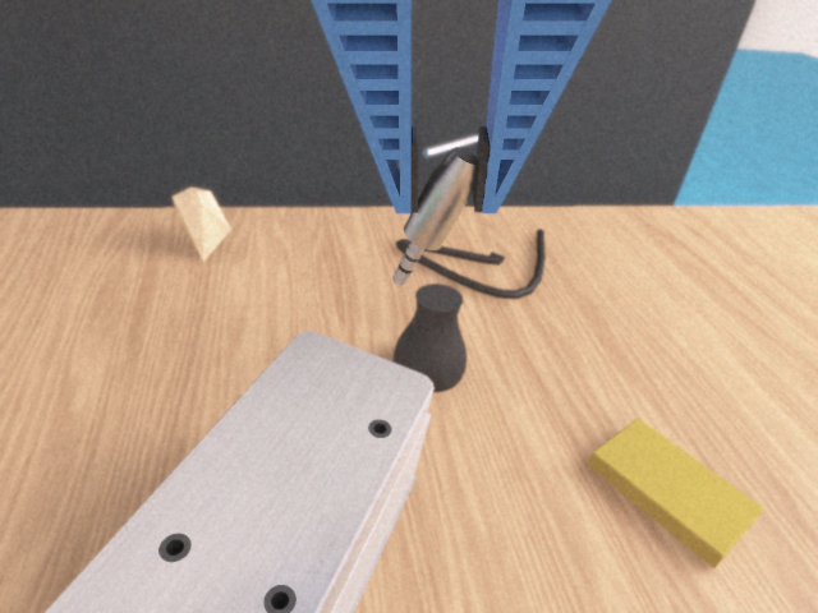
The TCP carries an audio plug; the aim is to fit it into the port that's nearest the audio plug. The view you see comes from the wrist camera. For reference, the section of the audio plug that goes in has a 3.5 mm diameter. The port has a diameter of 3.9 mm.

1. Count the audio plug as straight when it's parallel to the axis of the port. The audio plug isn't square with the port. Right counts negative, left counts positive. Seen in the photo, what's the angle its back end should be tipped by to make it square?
15°
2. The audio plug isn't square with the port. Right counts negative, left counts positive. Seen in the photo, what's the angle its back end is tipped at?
-15°
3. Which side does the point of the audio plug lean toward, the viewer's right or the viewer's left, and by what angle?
The viewer's left, 15°
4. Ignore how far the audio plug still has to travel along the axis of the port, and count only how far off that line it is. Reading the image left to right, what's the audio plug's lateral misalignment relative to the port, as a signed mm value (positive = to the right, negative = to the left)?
-2.7 mm
